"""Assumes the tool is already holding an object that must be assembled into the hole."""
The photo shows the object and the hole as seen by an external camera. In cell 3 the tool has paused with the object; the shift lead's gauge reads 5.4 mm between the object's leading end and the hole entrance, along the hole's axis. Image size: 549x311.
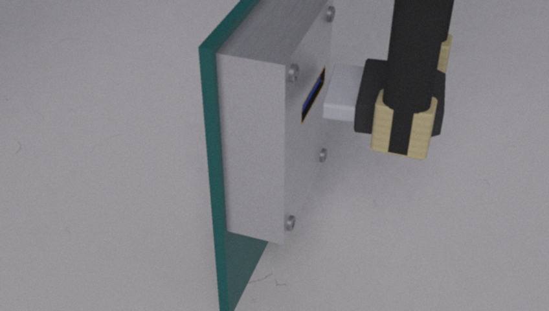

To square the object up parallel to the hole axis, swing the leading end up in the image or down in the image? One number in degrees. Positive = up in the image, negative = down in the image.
4
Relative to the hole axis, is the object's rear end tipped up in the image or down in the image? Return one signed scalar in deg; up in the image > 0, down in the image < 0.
4
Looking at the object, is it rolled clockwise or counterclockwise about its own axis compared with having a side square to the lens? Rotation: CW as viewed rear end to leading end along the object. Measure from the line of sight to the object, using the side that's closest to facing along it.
counterclockwise
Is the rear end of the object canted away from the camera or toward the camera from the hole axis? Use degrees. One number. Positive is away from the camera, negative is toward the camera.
6
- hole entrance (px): [313, 94]
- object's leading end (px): [329, 90]
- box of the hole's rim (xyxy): [301, 65, 325, 124]
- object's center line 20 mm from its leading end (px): [389, 97]
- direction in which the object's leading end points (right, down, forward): [-0.98, -0.13, 0.17]
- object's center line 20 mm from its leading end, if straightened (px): [388, 100]
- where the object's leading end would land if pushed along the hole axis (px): [313, 87]
